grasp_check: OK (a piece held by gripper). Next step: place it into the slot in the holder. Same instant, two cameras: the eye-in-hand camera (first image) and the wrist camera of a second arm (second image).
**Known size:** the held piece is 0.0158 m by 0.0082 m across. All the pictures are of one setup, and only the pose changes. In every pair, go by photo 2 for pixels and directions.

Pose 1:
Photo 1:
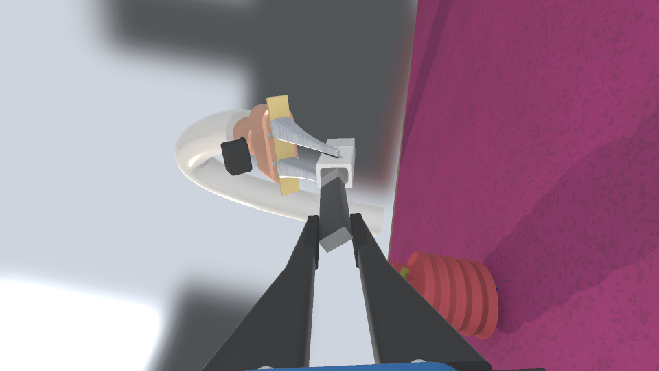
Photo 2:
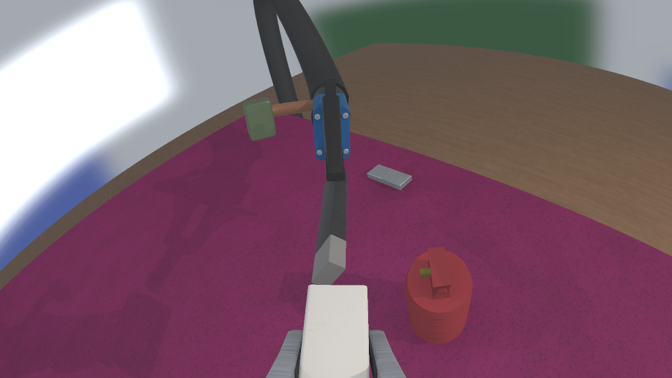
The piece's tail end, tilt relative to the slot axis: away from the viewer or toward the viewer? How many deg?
Away, 7°
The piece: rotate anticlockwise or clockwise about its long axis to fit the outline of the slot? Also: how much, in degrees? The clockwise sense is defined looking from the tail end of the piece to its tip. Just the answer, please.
Clockwise, 31°
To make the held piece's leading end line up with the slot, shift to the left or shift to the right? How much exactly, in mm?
Right, 4.8 mm

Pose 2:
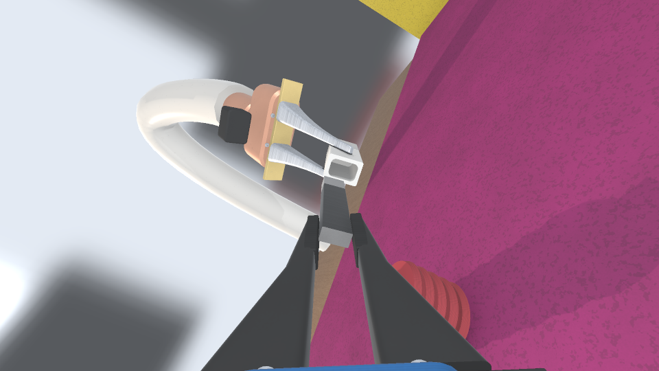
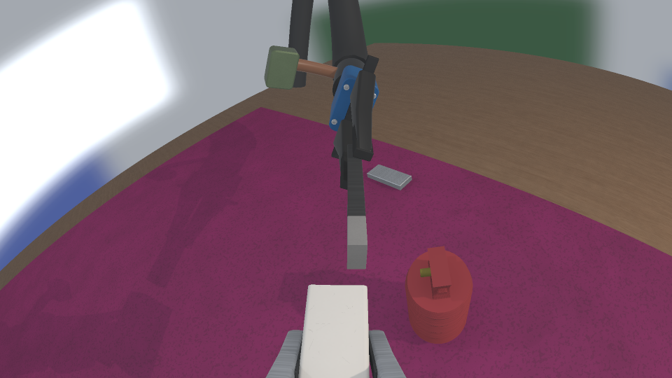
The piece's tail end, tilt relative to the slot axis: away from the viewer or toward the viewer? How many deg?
Away, 2°
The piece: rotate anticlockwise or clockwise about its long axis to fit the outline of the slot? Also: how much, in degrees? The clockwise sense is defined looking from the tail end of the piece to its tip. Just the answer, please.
0°
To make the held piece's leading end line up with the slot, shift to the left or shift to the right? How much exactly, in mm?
Left, 7.2 mm

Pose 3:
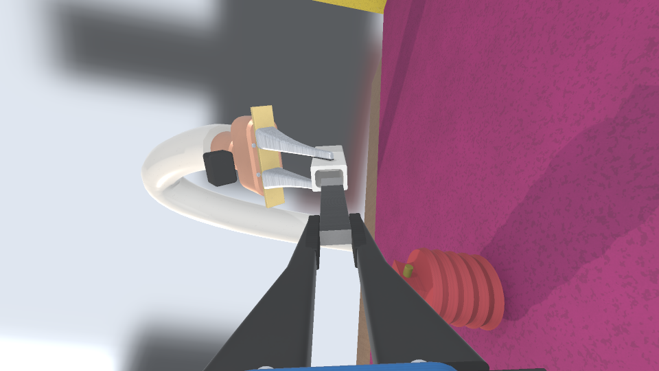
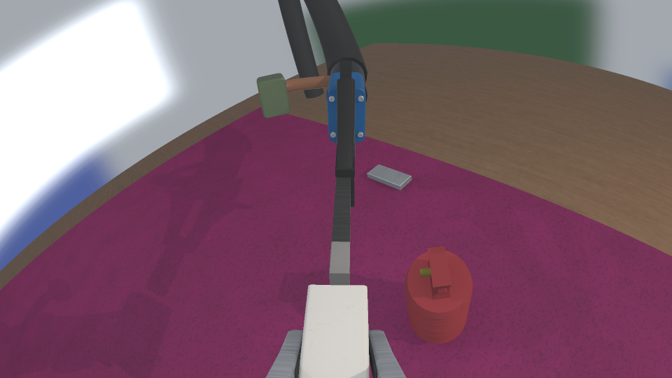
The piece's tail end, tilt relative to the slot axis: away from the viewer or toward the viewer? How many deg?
Away, 1°
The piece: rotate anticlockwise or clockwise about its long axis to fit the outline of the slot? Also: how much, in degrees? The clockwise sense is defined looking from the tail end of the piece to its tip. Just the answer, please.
0°
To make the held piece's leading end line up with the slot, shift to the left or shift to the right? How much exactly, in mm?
Left, 0.2 mm

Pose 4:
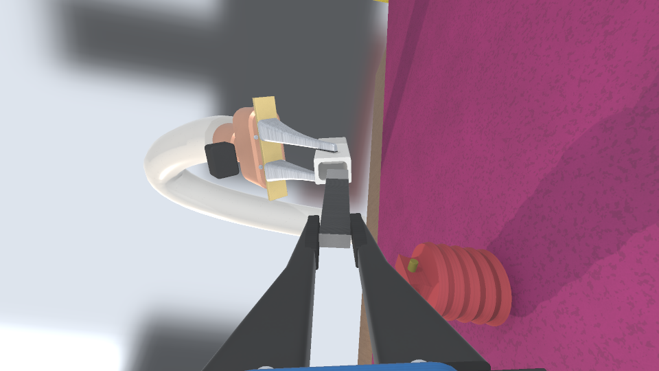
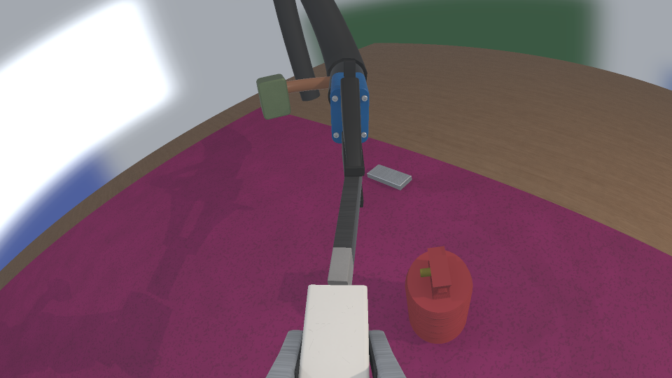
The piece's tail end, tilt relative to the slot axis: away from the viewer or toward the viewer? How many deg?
Toward, 3°
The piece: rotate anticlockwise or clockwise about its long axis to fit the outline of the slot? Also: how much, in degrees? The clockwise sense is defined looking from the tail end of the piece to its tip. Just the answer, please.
Anticlockwise, 4°
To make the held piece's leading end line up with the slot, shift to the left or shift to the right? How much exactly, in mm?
Left, 0.1 mm
